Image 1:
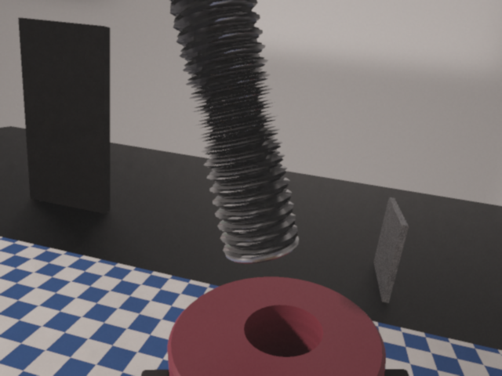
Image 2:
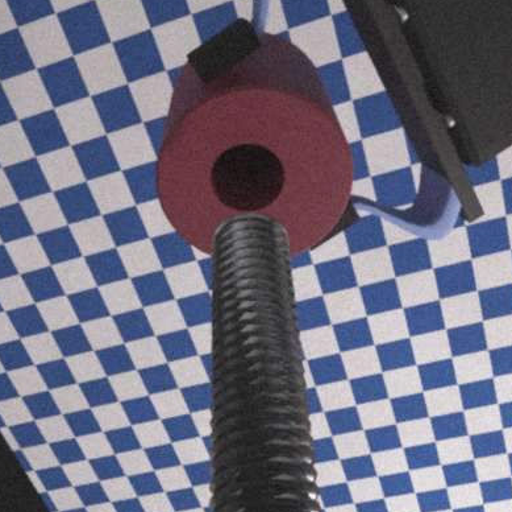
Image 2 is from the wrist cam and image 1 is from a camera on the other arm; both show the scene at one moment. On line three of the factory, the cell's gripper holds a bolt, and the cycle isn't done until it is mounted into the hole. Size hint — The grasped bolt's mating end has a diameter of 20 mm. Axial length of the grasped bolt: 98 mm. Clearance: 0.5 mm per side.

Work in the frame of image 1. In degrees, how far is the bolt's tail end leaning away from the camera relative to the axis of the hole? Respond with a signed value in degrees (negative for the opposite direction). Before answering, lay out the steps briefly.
If it were straight, the bolt would be seen about 63° from end-on
It's seen about 69° from end-on
Its tail end leans 69 - 63 = 6° away from the camera, so its tip points toward the camera
Final answer: 6
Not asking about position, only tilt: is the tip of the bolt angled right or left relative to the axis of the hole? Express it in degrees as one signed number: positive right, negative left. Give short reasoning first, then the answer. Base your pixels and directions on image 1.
Tip at (262,247)
50 mm back along its center line: (221,45)
If it were straight, that would be at (262,38)
The difference has a component of 42.4 px left
At about 4.48 px/mm, that's 42.4 / 4.48 = 9.5 mm
Its tail end leans asin(9.5 / 50) = 11° that way, so its tip points right
Final answer: 11
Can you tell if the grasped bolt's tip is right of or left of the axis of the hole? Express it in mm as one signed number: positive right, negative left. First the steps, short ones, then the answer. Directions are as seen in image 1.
Tip at (262,247), hole at (283,328)
Gap along the axis ≈ 22.2 mm
Pushed straight in, it lands at (262,321)
Its miss has a component of 21.0 px left
Scale that way ≈ 3.71 px/mm
Offset = 21.0 / 3.71 = 5.7 mm
Final answer: -5.7
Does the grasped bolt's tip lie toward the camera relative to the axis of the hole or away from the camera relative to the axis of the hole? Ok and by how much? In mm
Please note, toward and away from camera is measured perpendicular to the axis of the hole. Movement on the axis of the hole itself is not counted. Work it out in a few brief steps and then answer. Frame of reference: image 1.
Image 1: tip at (262,247), hole at (283,328)
Image 2: tip at (249,239), hole at (247,178)
Let g be the gap along the axis, d the offset away from image 1's camera, and s the offset to the right in image 1
s ≈ -5.7 mm
In image 1 it looks 19.1 mm out along the axis: 0.79 g + 0.62 d + 0.02 s = 19.1
In image 2 it looks -0.3 mm across the axis (right is positive): -0.92 d - 0.4 s = -0.3
Solving: g = 22.1 mm, d = 2.8 mm
Final answer: 2.8 mm away
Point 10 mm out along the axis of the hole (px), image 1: (283,295)
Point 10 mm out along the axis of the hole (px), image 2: (248,195)
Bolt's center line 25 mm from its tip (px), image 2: (254,315)
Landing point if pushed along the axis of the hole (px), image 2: (247,198)
